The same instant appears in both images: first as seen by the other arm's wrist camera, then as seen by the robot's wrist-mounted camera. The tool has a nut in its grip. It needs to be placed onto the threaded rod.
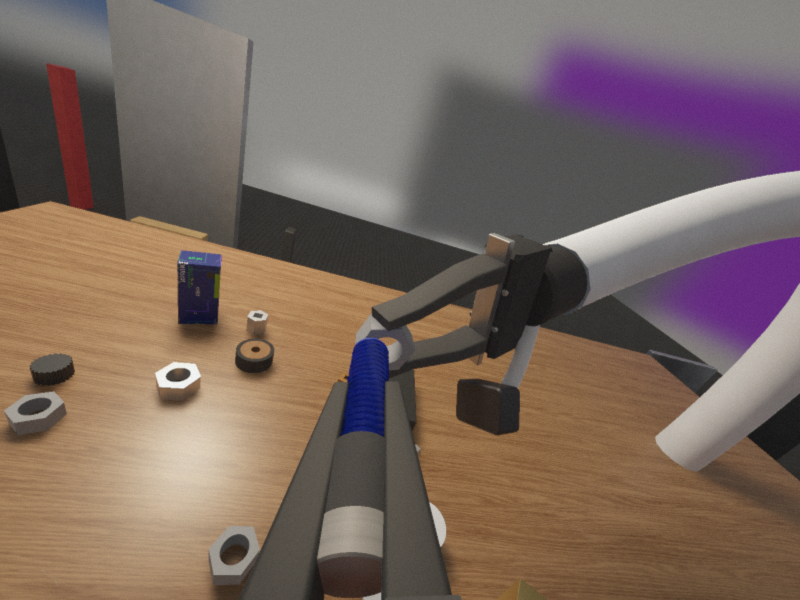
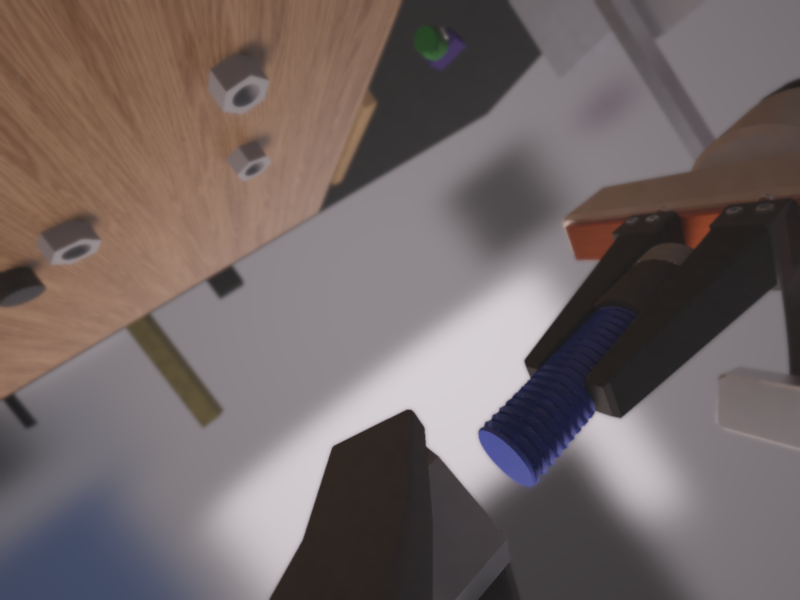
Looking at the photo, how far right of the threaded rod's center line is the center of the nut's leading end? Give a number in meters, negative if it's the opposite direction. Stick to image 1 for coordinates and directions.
0.0085

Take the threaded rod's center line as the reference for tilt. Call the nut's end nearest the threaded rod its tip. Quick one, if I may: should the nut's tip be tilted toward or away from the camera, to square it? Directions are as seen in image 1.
Toward

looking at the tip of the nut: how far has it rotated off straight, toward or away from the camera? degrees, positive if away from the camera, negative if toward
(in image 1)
+3.4°

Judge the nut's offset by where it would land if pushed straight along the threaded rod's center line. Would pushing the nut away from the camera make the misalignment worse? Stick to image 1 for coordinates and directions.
Yes

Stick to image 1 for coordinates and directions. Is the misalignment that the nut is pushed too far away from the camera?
Yes

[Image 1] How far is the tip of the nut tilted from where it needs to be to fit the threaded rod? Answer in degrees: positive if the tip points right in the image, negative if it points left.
+4.0°

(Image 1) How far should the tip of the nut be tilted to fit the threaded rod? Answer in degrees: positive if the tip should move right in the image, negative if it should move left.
-4.0°
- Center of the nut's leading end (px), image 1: [385, 350]
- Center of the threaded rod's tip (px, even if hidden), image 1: [370, 352]
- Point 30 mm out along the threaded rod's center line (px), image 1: [373, 322]
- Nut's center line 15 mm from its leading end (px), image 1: [384, 335]
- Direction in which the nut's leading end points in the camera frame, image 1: [0.10, 0.51, -0.85]
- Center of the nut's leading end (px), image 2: [452, 488]
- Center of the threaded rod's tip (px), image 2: [503, 457]
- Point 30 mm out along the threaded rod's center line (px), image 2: [422, 545]
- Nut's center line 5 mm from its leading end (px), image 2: [436, 505]
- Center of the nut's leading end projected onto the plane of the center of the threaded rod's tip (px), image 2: [507, 431]
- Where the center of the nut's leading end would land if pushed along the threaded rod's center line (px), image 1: [385, 371]
